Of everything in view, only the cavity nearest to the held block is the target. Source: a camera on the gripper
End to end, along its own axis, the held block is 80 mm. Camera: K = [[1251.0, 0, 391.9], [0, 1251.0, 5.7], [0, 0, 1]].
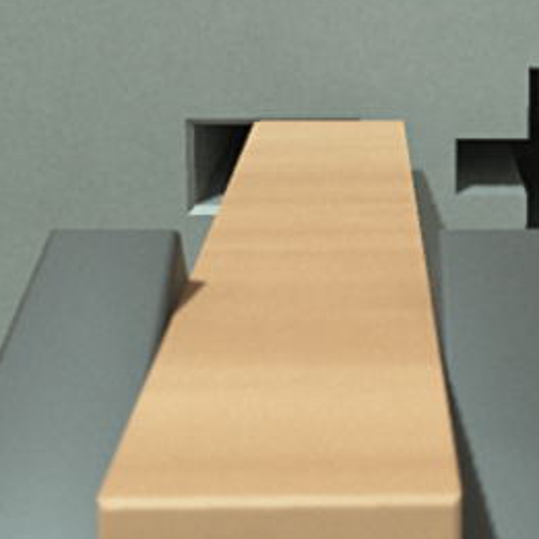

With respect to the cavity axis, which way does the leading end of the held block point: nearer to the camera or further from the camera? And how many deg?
further, 3°

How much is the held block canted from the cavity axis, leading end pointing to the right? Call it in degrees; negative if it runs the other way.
-1

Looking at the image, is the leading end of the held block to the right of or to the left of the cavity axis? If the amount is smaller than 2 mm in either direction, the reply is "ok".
right

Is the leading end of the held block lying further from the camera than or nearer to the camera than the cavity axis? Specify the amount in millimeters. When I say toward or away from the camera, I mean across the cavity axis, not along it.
nearer, 3.9 mm

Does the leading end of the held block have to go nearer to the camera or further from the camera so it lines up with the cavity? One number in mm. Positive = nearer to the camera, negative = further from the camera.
-3.9

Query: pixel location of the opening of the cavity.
[273, 166]

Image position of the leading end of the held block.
[329, 154]

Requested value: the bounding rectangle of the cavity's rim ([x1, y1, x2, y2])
[192, 125, 353, 208]

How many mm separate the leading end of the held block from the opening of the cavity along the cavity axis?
3.6 mm

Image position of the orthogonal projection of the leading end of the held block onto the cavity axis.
[270, 176]

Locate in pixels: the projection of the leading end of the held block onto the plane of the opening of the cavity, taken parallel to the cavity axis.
[331, 145]

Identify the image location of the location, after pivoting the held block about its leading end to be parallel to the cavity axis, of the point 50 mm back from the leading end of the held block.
[292, 359]

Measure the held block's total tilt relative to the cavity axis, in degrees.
3°
